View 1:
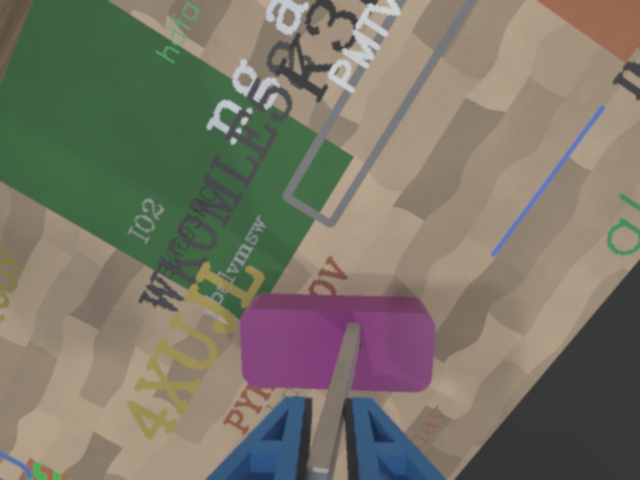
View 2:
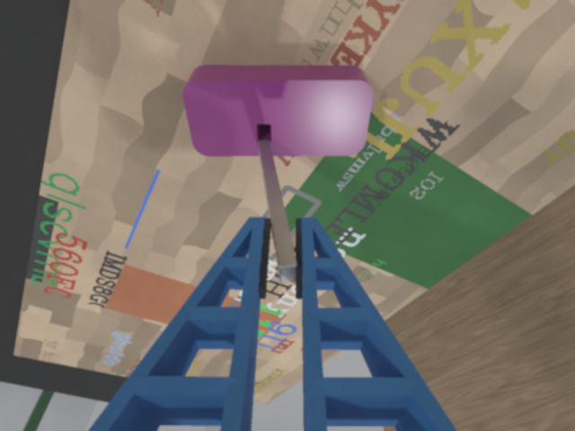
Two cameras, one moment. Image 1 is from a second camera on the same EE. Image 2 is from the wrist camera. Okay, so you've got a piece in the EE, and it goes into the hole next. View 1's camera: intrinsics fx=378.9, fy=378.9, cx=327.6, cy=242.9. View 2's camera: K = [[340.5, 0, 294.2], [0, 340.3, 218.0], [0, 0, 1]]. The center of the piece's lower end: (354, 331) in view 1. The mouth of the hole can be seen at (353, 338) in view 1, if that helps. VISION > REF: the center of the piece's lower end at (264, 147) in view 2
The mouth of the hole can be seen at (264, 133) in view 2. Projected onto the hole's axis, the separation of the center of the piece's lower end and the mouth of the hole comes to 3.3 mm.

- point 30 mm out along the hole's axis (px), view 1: (355, 383)
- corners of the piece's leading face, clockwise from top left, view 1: (348, 322), (360, 323), (359, 339), (348, 338)
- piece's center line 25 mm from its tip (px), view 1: (345, 365)
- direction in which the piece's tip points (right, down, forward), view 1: [0.17, -0.21, 0.96]
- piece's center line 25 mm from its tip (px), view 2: (270, 180)
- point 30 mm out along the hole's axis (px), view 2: (261, 173)
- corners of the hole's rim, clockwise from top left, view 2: (256, 124), (270, 124), (271, 141), (257, 141)
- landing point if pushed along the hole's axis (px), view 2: (264, 143)
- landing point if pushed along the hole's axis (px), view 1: (353, 327)
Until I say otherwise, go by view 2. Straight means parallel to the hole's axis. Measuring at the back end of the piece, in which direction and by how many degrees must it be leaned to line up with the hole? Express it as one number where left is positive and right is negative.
+7°
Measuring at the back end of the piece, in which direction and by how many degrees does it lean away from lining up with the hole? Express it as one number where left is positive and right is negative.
-7°
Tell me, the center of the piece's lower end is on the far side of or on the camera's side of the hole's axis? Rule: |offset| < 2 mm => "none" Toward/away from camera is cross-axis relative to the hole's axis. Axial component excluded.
far side
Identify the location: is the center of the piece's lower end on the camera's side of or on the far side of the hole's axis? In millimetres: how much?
5 mm to the far side
